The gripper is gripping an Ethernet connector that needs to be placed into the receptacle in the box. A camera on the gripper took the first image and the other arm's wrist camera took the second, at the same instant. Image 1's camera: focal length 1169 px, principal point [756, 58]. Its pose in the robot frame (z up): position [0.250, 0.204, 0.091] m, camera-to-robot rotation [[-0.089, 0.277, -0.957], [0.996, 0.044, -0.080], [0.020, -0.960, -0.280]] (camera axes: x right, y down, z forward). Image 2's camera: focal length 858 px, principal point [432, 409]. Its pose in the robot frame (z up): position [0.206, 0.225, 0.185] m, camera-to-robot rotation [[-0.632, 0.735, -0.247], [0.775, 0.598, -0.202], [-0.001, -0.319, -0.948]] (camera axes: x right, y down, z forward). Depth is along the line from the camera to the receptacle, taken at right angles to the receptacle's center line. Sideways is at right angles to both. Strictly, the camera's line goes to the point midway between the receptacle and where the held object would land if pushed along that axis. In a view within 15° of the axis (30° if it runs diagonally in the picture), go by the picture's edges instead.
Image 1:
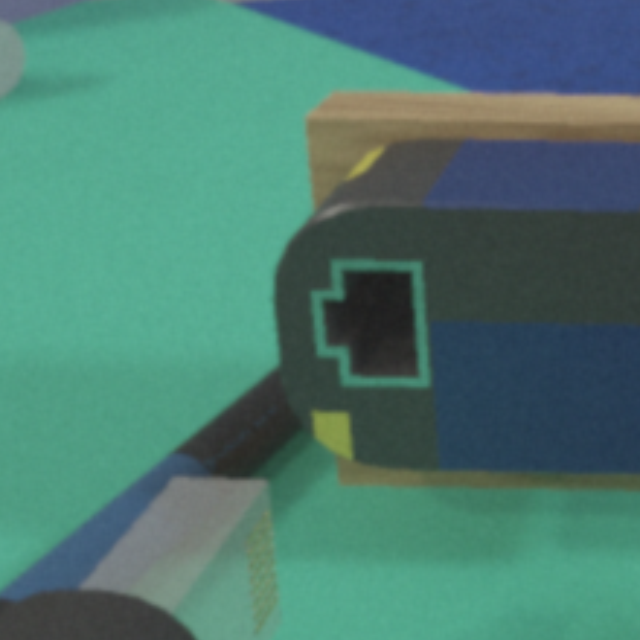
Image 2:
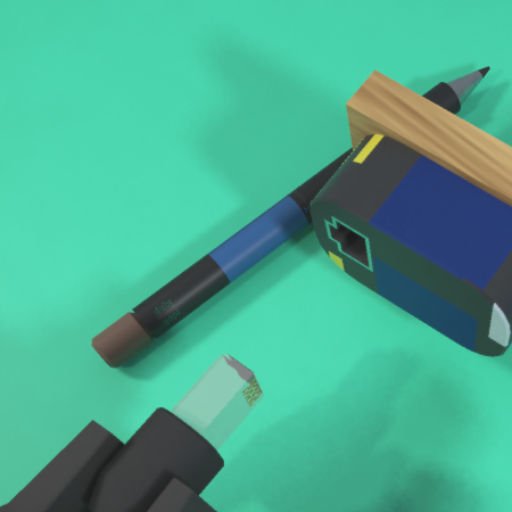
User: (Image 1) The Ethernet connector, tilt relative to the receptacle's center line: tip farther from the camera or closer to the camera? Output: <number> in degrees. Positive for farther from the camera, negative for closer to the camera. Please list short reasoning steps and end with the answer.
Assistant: If it were straight, the Ethernet connector would be seen about 44° from end-on
It's seen about 44° from end-on
Its rear end leans 44 - 44 = 0°
So: 0
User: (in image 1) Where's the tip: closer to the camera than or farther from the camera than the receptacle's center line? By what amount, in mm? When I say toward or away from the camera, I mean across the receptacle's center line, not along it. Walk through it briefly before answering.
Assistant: Image 1: tip at [230, 548], receptacle at [381, 324]
Image 2: tip at [246, 374], receptacle at [353, 244]
Let g be the gap along the axis, d the offset away from image 1's camera, and s the offset to the right in image 1
s ≈ -0.7 mm
In image 1 it looks 18.1 mm out along the axis: 0.55 g + 0.83 d = 18.1
In image 2 it looks 31.7 mm out along the axis: 0.94 g + 0.35 d + 0.06 s = 31.7
Solving: g = 34.0 mm, d = -0.8 mm
So: 0.8 mm closer
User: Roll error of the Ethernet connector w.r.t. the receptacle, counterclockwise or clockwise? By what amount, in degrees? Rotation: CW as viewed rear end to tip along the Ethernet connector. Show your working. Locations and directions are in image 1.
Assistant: Across its tip, its midline runs from [169, 546] to [291, 550]
Matched to the receptacle, that would run from [169, 546] to [291, 550]
So it's rolled about 0°
So: 0°
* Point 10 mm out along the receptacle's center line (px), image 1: [347, 378]
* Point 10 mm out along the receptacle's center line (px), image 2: [323, 281]
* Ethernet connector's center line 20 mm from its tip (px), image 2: [175, 456]
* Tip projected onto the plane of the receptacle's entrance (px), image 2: [352, 241]
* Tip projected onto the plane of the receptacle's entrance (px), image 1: [380, 312]
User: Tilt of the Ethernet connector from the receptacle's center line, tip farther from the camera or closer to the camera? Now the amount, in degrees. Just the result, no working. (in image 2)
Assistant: 1° farther
